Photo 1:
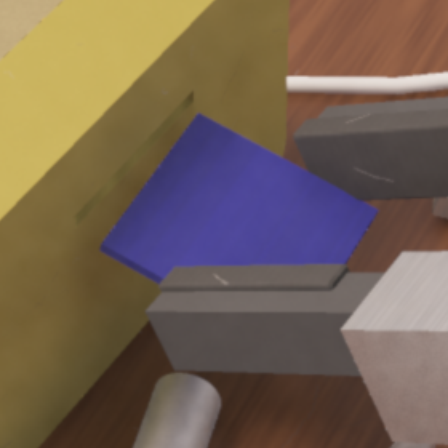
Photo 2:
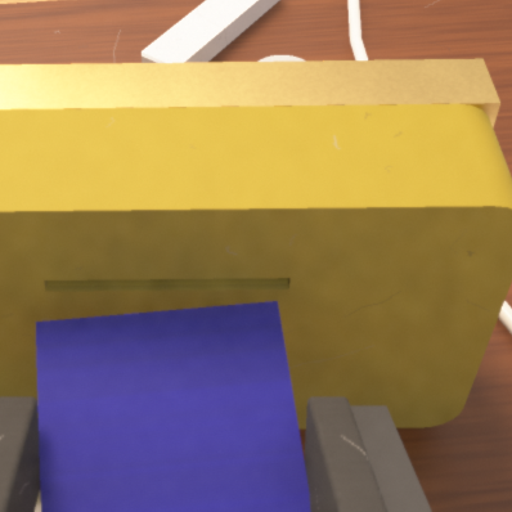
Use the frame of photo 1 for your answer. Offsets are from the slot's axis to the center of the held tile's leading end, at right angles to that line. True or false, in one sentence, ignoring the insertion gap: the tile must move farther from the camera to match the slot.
False, it must not move farther from the camera.
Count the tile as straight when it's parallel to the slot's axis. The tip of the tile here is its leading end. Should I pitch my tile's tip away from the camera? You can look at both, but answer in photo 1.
Yes.
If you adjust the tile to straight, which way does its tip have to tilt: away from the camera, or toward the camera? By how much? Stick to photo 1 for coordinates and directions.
Away from the camera, 16 degrees
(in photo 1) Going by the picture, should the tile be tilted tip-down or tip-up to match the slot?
tip-down
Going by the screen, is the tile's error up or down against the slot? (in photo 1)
The error is down on the screen.
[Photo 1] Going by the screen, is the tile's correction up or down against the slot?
The correction is up on the screen.
